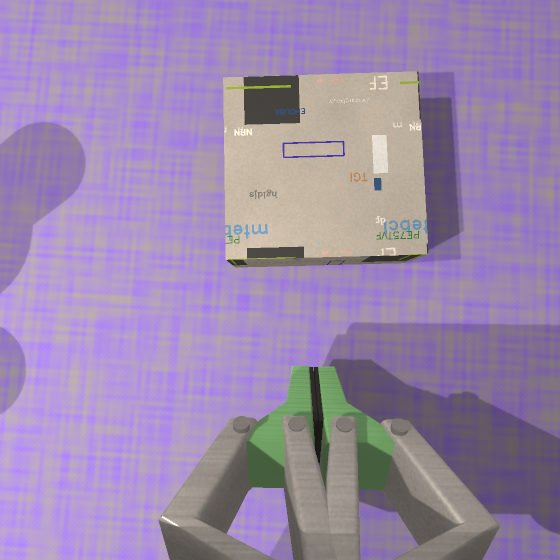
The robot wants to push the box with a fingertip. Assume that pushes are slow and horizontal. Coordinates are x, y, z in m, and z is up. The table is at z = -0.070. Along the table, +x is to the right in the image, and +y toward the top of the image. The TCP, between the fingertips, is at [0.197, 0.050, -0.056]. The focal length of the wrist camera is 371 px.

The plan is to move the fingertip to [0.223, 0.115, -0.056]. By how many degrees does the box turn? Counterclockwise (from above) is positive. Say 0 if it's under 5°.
26

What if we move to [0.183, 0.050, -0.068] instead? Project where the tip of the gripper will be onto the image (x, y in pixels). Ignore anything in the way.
[275, 381]
